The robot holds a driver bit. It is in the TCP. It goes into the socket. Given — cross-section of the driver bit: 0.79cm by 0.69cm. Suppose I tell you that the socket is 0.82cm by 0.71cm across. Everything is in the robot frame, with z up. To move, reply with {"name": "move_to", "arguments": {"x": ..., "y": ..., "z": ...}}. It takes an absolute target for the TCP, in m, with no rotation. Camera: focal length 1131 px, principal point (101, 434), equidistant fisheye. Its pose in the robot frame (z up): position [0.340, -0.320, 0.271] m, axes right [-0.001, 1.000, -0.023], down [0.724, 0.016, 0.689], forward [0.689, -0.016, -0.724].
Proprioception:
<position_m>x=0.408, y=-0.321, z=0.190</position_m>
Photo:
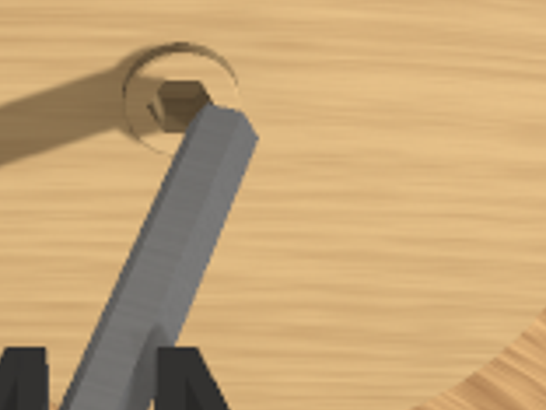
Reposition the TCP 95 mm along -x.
{"name": "move_to", "arguments": {"x": 0.313, "y": -0.321, "z": 0.190}}
